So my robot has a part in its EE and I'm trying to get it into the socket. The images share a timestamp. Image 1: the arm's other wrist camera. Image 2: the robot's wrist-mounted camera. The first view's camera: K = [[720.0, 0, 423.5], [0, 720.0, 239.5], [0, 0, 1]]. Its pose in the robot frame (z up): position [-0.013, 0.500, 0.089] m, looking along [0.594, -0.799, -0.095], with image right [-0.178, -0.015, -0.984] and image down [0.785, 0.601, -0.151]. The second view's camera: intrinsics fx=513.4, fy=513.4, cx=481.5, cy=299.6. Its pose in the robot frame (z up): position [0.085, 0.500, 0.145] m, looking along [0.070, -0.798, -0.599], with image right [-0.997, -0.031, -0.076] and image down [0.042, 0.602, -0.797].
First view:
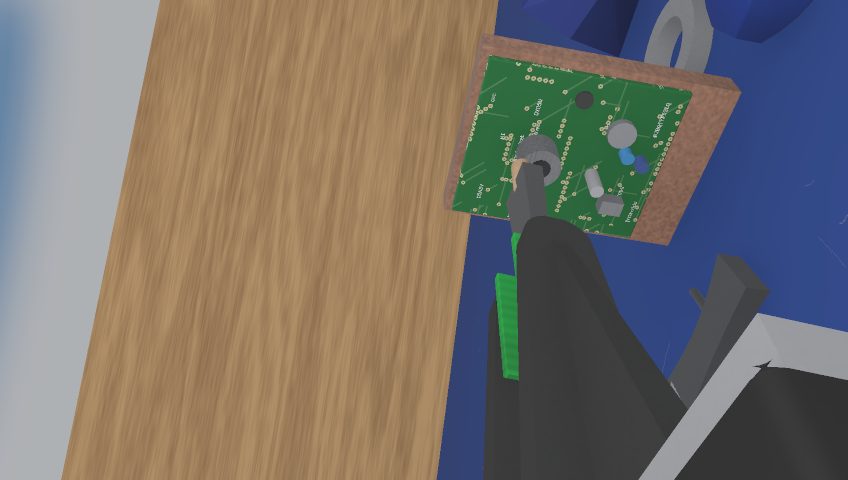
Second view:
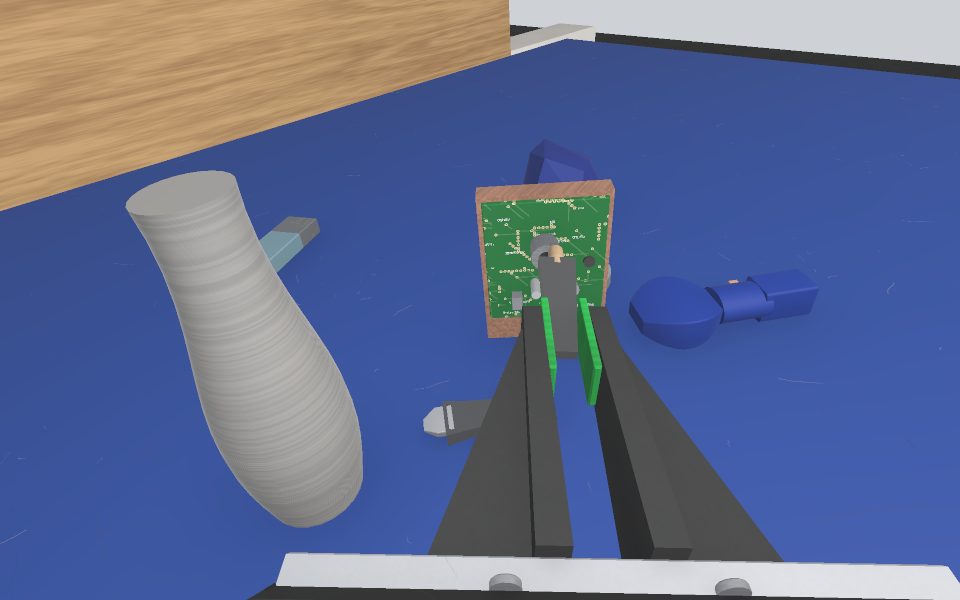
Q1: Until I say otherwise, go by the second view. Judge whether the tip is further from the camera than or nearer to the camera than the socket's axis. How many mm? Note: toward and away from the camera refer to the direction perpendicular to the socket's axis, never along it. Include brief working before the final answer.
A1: The second view: tip at [555, 250], socket at [546, 258]
The first view: tip at [521, 166], socket at [540, 169]
Let g be the gap along the axis, d the offset away from the second view's camera, and s the offset to the right in the second view
s ≈ 3.5 mm
In the second view it looks -2.0 mm out along the axis: 0.54 g + 0.84 d - 0.01 s = -2.0
In the first view it looks -4.3 mm across the axis (right is positive): 0.95 d + 0.32 s = -4.3
Solving: g = 5.2 mm, d = -5.7 mm
=> 5.7 mm nearer
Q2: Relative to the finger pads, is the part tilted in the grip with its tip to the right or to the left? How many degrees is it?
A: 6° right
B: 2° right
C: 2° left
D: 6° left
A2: B
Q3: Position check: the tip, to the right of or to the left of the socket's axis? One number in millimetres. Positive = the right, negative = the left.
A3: 3.5
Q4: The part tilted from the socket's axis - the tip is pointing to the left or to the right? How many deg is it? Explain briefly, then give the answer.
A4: Tip at [555, 250]
50 mm back along its center line: [564, 351]
If it were straight, that would be at [572, 351]
The difference has a component of 8.2 px to the left
At about 3.88 px/mm, that's 8.2 / 3.88 = 2.1 mm
Its back end leans asin(2.1 / 50) = 2° that way, so its tip points to the right
=> 2° right
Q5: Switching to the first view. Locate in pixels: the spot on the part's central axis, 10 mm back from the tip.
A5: [524, 190]
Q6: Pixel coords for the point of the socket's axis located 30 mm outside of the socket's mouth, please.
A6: [556, 241]
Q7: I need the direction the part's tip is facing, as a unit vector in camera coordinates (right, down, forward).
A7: [0.02, -0.63, 0.78]
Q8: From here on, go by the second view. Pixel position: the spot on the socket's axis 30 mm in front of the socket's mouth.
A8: [553, 310]
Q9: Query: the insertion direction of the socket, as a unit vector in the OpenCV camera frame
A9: [0.02, -0.60, 0.80]
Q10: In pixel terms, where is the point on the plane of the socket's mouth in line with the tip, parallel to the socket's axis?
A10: [553, 243]
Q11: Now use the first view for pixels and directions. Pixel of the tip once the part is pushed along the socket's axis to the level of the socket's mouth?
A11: [519, 156]
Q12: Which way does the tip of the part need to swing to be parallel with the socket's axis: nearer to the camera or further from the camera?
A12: Further
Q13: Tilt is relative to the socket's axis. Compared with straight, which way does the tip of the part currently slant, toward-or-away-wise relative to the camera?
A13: Toward the camera
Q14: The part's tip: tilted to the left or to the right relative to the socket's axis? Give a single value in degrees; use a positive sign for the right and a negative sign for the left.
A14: 1
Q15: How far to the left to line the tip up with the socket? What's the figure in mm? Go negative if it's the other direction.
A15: -4.4
